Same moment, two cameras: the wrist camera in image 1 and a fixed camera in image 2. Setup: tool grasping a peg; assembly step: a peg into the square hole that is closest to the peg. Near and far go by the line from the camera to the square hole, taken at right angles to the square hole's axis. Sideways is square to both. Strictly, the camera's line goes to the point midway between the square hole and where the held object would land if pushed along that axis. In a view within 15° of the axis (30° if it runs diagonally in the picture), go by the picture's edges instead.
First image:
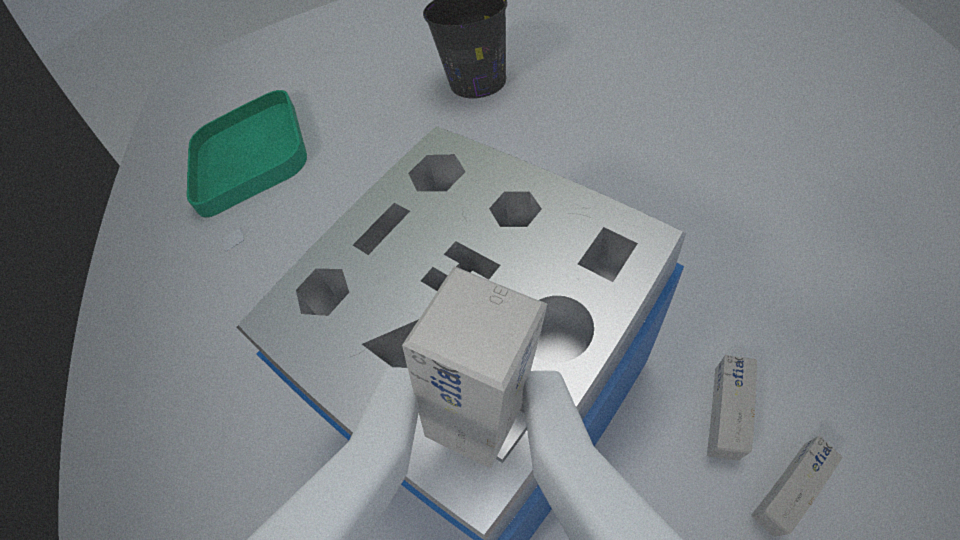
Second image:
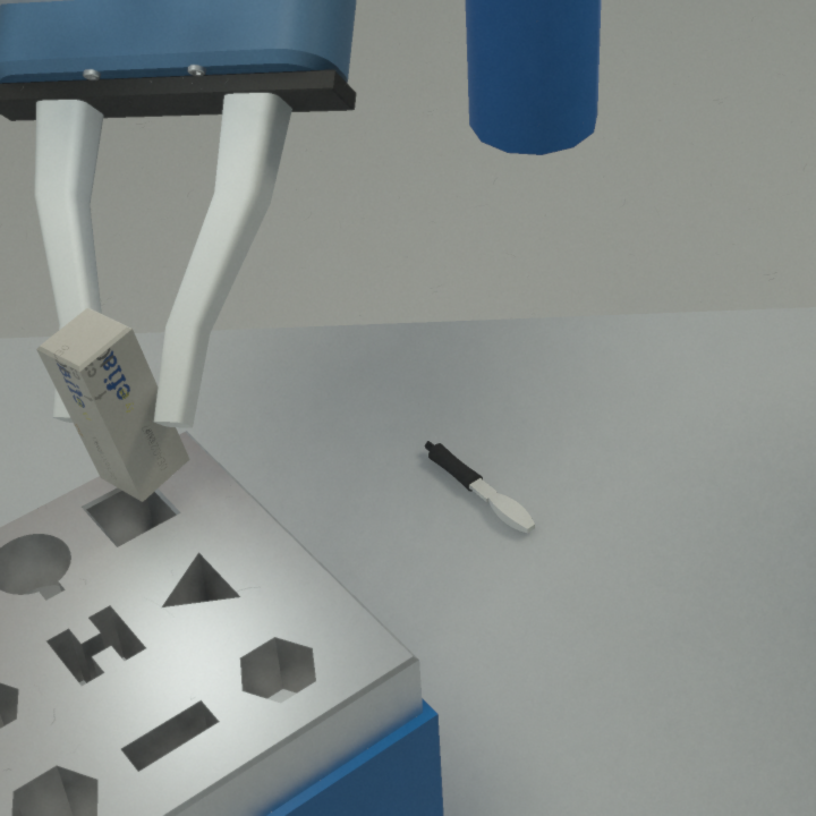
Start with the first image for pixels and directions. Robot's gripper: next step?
Tilt the peg's back end 10 degrees to the left, pivoting on its tip. Roll it 11 degrees clockwise, as seen from its back end. Move the peg 6.3 mm to the right and 3.8 mm further from the camera. Then push it straight in.
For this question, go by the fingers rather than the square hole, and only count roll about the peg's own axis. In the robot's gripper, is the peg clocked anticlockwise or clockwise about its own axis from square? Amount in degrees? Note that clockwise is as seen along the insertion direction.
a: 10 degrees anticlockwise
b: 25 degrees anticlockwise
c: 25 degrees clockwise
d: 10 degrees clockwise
c
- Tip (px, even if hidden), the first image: (473, 423)
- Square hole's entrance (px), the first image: (494, 413)
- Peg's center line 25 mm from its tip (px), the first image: (475, 386)
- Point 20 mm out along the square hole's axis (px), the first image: (485, 391)
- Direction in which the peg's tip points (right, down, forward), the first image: [-0.02, 0.61, 0.79]
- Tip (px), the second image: (146, 470)
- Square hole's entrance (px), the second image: (130, 509)
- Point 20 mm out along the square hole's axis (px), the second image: (119, 460)
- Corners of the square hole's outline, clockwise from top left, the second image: (85, 507), (142, 477), (176, 512), (118, 544)
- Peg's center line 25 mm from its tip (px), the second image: (117, 409)
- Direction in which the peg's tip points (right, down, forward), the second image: [0.21, 0.71, 0.67]
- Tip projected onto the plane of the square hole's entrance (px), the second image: (152, 498)
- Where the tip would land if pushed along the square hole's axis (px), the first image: (479, 433)
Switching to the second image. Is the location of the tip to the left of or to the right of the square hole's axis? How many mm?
Right, 6.8 mm
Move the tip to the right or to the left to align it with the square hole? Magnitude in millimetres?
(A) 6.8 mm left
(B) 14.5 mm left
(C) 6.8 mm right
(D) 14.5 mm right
A
